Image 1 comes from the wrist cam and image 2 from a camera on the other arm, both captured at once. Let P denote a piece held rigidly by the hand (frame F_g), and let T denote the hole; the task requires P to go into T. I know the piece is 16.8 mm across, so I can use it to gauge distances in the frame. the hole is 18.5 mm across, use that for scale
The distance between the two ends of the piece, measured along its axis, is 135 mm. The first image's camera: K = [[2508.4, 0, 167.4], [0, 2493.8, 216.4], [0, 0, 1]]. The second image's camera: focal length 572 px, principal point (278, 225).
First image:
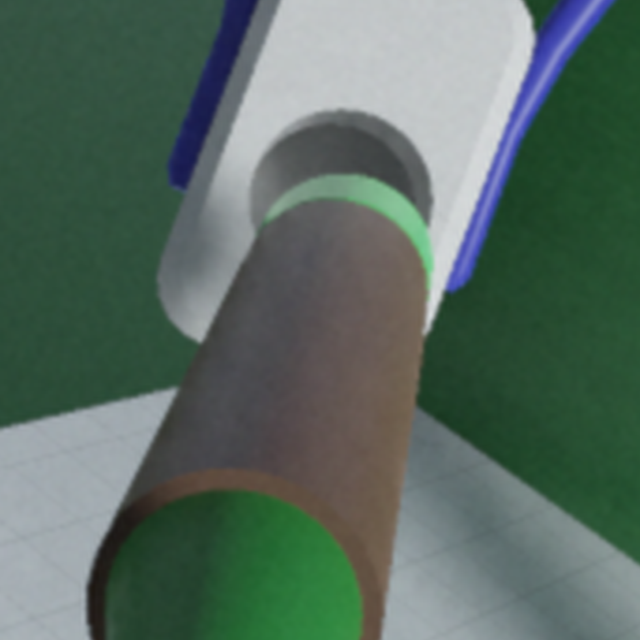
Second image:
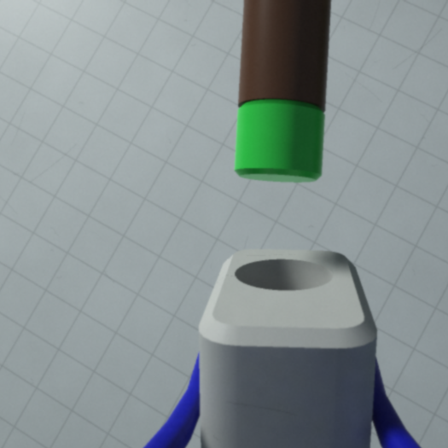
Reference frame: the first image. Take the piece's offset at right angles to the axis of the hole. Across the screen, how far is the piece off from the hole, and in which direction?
0.7 mm to the left
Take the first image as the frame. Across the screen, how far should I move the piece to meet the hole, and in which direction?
0.7 mm to the right
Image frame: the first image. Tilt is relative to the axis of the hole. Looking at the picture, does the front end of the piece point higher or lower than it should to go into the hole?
higher
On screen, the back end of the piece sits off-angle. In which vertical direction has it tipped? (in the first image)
Down
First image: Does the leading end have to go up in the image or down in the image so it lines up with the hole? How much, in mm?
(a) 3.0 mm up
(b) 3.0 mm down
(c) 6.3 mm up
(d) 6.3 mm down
c
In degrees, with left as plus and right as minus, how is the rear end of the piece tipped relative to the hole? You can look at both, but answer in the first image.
+7°
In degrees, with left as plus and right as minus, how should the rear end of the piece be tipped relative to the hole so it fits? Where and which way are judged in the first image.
-7°
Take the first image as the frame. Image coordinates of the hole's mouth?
(341, 200)
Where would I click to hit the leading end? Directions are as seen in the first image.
(343, 260)
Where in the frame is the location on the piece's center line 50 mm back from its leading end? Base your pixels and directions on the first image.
(299, 399)
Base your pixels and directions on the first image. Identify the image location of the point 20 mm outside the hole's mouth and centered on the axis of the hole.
(352, 192)
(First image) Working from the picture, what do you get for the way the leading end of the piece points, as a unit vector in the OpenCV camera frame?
[0.13, -0.19, 0.97]
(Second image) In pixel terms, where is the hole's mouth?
(283, 273)
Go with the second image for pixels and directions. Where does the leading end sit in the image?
(277, 178)
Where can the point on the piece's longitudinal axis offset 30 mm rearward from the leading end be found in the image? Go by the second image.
(286, 22)
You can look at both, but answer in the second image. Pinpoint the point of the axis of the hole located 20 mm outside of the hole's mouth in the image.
(286, 167)
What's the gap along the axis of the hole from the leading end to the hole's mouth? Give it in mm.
17.1 mm
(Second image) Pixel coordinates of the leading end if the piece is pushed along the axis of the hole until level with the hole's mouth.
(276, 263)
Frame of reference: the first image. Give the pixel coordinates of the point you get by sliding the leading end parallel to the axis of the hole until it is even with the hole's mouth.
(334, 262)
